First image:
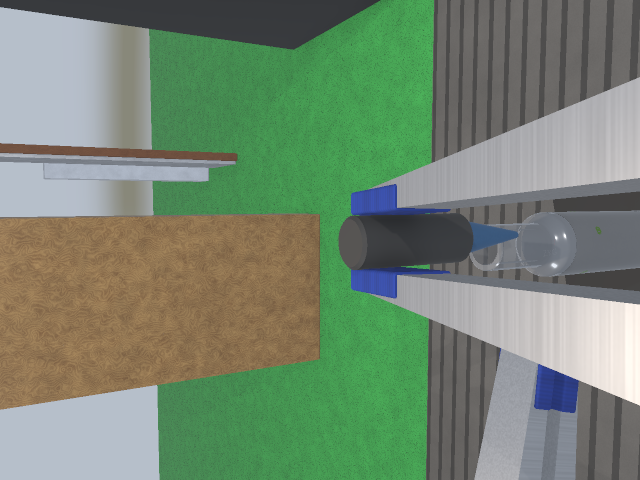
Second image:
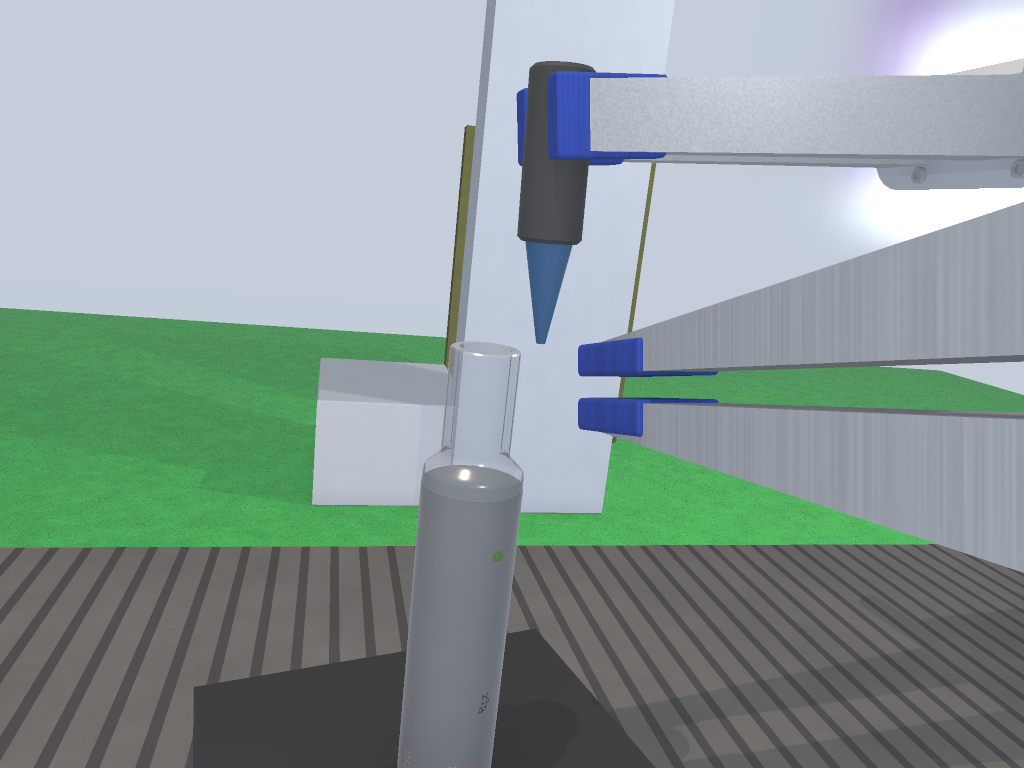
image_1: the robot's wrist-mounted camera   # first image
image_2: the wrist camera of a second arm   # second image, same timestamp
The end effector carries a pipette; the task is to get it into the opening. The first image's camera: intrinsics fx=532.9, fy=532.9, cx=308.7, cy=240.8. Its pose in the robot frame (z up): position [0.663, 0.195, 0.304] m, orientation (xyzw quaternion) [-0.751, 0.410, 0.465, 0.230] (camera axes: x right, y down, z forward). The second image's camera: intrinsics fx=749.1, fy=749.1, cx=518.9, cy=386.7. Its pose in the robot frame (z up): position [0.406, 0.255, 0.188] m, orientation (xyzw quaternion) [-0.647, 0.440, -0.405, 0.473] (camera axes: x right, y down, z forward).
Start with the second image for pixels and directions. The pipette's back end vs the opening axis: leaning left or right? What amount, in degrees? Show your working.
Leading end at (540, 343)
50 mm back along its center line: (557, 136)
If it were straight, that would be at (564, 137)
The difference has a component of 6.9 px left
At about 4.21 px/mm, that's 6.9 / 4.21 = 1.6 mm
Its back end leans asin(1.6 / 50) = 2° that way, so its leading end points right
Final answer: 2° left

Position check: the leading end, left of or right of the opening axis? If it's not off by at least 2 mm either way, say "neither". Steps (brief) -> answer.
Leading end at (540, 343), opening at (485, 348)
Gap along the axis ≈ 1.1 mm
Pushed straight in, it lands at (540, 347)
Its miss has a component of 53.8 px right
Scale that way ≈ 4.04 px/mm
Offset = 53.8 / 4.04 = 13.3 mm
Final answer: right

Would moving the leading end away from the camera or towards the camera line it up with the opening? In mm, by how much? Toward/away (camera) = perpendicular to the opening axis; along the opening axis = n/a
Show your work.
The second image: leading end at (540, 343), opening at (485, 348)
The first image: leading end at (515, 234), opening at (484, 247)
Let g be the gap along the axis, d the offset away from the second image's camera, and s the offset to the right in the second image
s ≈ 13.3 mm
In the second image it looks 2.6 mm out along the axis: 0.98 g + 0.18 d - 0.01 s = 2.6
In the first image it looks -3.9 mm across the axis (down is positive): -0.93 d + 0.36 s = -3.9
Solving: g = 1.1 mm, d = 9.3 mm
Final answer: 9.3 mm towards

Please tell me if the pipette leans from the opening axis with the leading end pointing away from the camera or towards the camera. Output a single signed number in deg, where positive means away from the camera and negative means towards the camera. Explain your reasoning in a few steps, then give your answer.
If it were straight, the pipette would be seen about 80° from end-on
It's seen about 79° from end-on
Its back end leans 80 - 79 = 1° towards the camera, so its leading end points away from the camera
Final answer: 1
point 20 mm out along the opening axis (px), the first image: (442, 250)
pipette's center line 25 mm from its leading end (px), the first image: (458, 237)
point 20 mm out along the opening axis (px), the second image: (494, 264)
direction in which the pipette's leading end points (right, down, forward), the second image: [-0.08, 0.97, 0.24]
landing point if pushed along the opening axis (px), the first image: (518, 234)
